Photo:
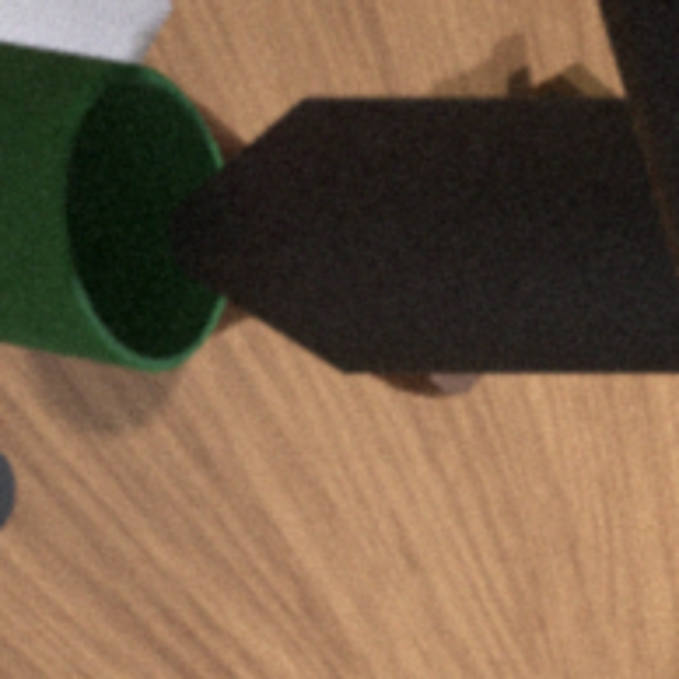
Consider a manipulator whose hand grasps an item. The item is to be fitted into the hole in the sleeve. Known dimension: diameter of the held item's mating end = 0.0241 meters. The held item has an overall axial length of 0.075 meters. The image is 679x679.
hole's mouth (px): (154, 226)
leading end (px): (182, 241)
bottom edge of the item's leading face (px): (188, 275)
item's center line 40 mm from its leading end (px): (596, 241)
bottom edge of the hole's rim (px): (156, 360)
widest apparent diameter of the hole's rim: 282 px
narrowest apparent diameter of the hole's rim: 161 px
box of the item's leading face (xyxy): [167, 207, 197, 275]
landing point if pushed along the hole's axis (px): (162, 237)
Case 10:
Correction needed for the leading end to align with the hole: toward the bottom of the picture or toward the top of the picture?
up
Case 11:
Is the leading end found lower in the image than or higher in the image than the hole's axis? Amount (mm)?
lower, 0.9 mm
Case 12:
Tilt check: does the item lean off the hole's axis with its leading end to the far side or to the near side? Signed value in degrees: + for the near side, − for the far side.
10
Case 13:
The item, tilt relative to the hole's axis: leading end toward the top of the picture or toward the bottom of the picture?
down
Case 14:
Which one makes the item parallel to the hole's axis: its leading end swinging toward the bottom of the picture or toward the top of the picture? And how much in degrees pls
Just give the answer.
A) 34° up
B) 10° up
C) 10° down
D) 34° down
B
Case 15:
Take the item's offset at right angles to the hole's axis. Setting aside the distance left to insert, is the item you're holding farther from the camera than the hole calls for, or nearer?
Farther
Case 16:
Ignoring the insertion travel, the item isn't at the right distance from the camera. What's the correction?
Bring it closer to the camera.
